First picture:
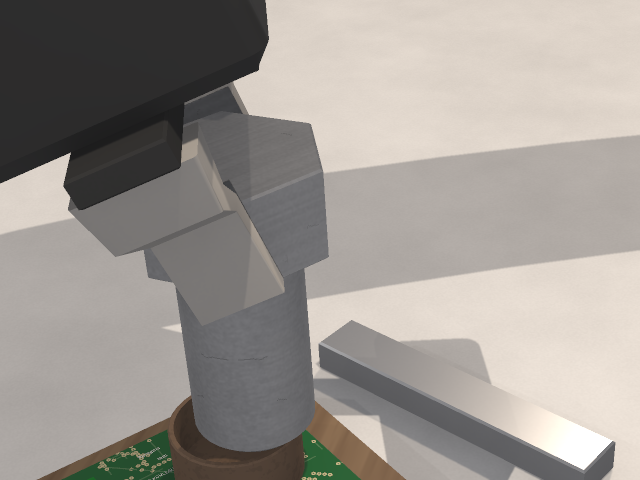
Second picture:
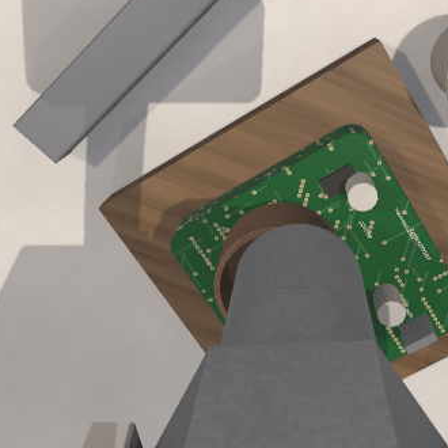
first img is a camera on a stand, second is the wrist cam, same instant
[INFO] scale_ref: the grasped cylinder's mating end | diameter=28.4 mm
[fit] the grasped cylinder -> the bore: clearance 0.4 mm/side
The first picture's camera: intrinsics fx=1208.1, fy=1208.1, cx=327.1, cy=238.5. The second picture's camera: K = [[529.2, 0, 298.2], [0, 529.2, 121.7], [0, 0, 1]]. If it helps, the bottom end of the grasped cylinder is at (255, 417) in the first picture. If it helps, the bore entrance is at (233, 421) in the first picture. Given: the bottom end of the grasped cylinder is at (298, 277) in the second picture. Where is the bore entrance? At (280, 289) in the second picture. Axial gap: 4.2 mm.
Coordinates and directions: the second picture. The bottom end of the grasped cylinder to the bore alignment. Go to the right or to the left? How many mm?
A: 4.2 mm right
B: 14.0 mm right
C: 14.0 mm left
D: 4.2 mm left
D
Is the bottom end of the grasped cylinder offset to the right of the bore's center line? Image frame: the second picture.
yes
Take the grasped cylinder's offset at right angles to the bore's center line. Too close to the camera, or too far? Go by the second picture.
Too close.
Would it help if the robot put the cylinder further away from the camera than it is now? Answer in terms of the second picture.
Yes
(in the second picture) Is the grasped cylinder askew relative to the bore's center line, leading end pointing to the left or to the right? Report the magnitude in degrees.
0.0 deg
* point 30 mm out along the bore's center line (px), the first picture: (221, 319)
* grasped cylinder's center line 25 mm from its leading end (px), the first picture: (246, 331)
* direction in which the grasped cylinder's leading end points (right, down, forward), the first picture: [0.06, 0.85, 0.52]
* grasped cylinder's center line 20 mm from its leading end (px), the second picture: (298, 331)
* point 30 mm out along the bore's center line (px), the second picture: (275, 377)
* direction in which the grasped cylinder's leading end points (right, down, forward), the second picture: [0.00, -0.24, 0.97]
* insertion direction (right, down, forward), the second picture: [0.00, -0.24, 0.97]
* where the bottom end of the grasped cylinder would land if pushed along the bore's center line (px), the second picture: (298, 268)
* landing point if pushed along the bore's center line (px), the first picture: (257, 430)
